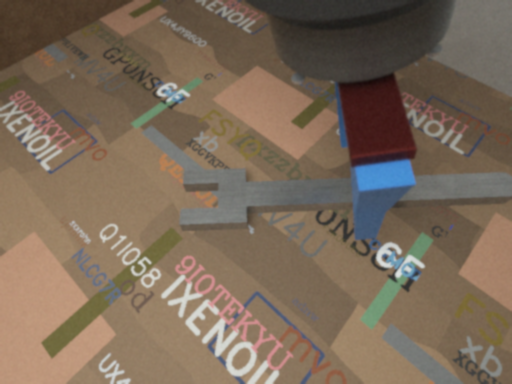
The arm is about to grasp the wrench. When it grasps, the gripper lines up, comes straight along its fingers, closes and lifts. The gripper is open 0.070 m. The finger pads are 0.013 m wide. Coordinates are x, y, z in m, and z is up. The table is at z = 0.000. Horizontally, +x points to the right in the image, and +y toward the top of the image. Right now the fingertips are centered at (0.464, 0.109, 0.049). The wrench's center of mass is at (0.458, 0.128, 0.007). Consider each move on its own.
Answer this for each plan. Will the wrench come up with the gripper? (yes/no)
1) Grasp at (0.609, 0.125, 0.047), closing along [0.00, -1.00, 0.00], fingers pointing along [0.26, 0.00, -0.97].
no
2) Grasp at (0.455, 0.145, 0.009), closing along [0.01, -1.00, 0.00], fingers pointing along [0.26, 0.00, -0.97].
yes
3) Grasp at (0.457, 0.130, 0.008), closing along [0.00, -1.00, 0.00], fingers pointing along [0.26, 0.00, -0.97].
yes
